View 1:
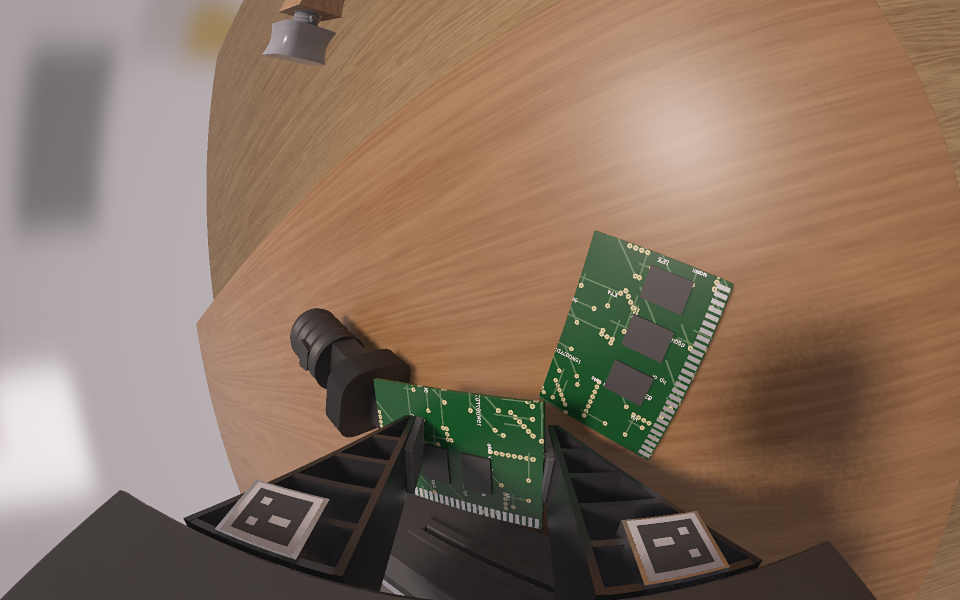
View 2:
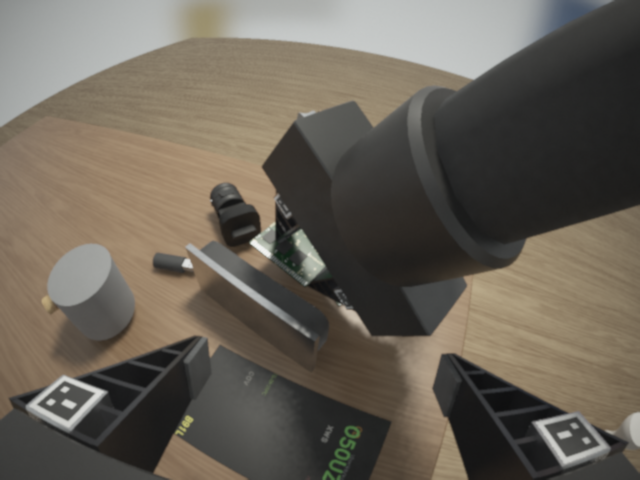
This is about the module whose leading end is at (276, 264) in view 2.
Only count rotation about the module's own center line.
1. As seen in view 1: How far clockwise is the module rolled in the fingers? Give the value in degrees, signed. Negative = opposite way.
26
